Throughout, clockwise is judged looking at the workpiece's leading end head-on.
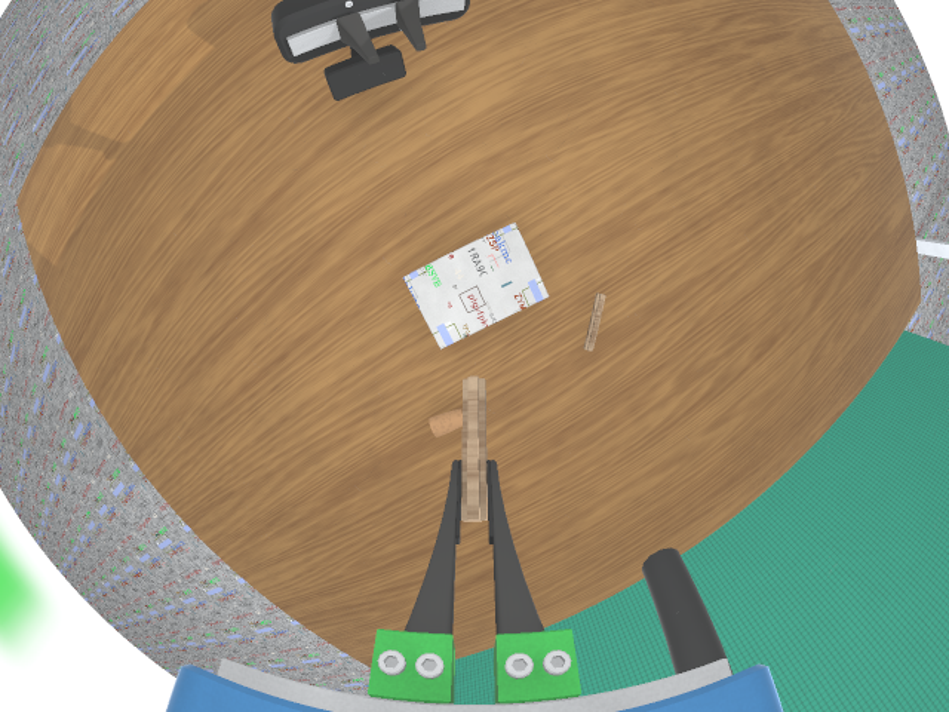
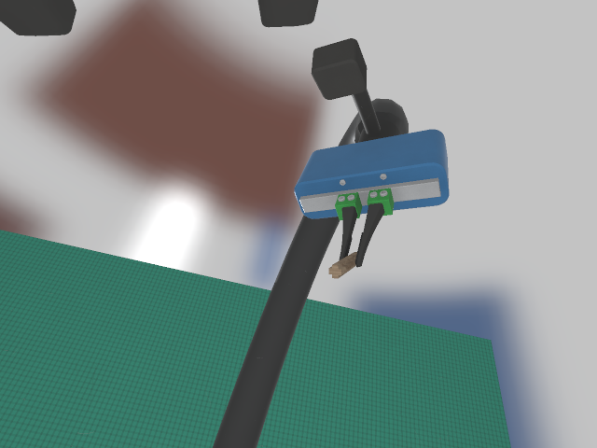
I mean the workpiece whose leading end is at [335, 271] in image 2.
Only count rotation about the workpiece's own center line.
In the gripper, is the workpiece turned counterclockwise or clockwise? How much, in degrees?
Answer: 8° clockwise
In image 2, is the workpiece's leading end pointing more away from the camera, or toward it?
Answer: Toward
